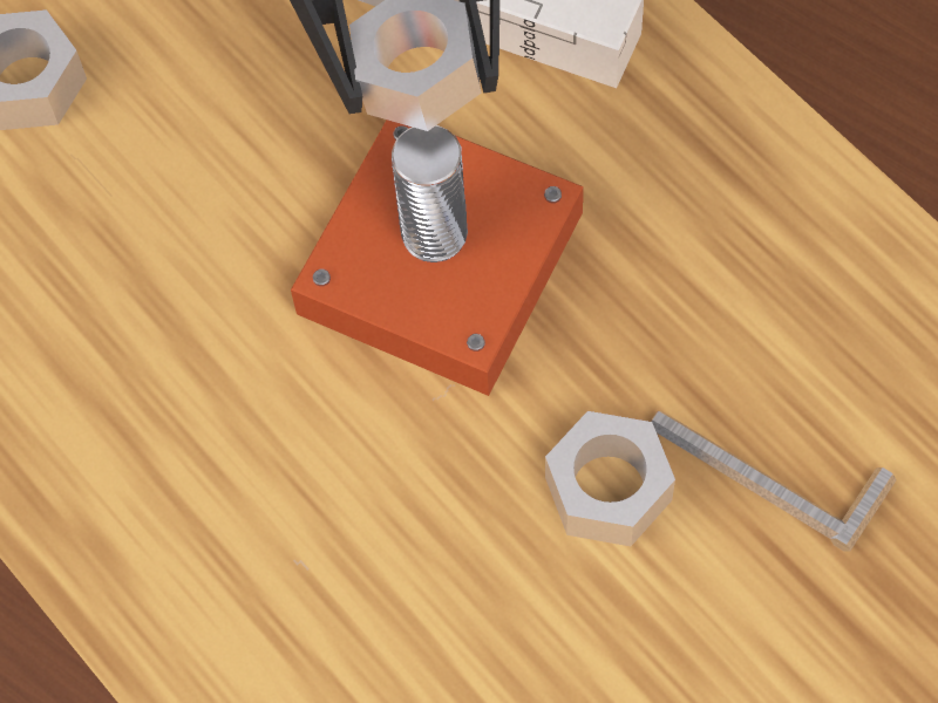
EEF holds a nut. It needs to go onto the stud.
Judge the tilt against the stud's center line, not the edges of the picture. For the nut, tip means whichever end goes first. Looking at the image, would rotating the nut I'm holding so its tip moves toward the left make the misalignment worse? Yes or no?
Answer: No
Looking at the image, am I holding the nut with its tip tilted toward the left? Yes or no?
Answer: No
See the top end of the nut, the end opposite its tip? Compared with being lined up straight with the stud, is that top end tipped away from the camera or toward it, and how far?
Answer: Away from the camera, 4 degrees.
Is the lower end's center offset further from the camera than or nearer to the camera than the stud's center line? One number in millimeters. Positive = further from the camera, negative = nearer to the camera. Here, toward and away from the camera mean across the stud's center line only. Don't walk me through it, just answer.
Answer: +17
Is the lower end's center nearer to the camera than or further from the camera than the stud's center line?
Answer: Further
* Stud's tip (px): [426, 153]
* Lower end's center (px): [420, 77]
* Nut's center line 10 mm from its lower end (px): [413, 50]
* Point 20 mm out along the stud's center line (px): [421, 106]
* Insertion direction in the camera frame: [0.03, 0.41, 0.91]
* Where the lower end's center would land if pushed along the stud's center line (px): [421, 87]
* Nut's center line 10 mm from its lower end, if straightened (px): [418, 52]
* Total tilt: 7°
